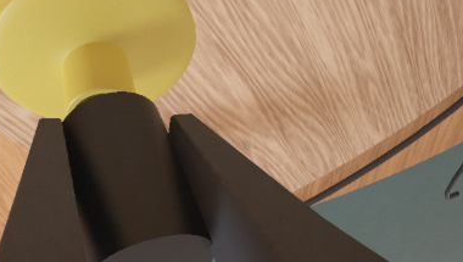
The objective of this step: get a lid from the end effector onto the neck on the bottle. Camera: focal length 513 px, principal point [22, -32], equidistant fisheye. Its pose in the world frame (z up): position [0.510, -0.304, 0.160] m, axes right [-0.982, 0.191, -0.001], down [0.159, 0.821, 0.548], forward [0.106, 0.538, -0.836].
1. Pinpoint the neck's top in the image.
[102, 113]

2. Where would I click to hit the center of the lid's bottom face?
[109, 129]

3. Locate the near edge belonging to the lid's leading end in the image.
[103, 92]

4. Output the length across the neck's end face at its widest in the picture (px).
74

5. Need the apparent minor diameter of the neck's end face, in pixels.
47

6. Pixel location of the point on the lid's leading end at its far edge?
[114, 161]

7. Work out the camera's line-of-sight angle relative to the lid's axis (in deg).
48

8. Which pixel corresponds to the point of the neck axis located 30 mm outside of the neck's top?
[119, 234]

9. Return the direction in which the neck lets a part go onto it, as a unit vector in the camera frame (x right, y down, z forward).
[0.00, -0.55, 0.84]

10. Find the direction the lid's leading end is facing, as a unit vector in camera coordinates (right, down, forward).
[-0.09, -0.46, 0.88]

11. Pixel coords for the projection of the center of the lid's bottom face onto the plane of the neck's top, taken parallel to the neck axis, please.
[102, 85]

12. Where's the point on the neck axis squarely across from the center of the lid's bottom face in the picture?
[108, 156]

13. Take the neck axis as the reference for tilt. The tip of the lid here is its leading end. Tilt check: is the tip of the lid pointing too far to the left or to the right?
left

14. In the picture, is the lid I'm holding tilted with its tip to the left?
Yes

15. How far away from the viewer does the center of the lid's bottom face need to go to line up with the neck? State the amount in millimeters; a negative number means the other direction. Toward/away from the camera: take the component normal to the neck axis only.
9

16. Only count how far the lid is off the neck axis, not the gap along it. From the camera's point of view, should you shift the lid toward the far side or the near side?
The far side

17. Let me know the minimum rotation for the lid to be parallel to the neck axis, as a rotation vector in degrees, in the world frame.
[-5, 6, 0]

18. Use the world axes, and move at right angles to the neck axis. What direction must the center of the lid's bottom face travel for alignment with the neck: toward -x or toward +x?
+x

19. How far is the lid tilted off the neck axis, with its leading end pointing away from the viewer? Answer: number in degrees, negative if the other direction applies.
5

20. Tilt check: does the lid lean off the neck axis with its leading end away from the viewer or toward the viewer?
away

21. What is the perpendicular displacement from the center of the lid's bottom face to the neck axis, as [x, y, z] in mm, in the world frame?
[0.8, 8.9, 0.0]
